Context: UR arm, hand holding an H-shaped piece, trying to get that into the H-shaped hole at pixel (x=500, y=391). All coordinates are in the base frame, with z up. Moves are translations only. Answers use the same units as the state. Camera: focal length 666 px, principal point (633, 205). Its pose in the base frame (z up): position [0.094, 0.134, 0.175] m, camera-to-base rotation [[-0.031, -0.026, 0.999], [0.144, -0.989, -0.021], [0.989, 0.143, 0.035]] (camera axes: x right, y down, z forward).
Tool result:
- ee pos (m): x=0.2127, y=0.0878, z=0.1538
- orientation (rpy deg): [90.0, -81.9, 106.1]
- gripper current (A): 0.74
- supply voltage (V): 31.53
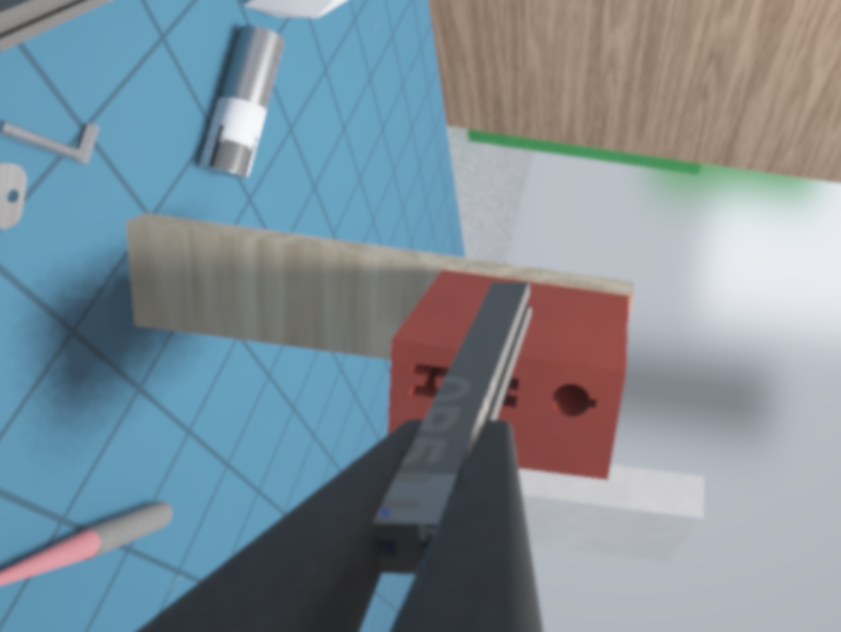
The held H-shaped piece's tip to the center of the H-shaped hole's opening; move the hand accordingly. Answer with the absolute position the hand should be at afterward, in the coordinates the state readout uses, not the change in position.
x=0.2495, y=0.0525, z=0.1498
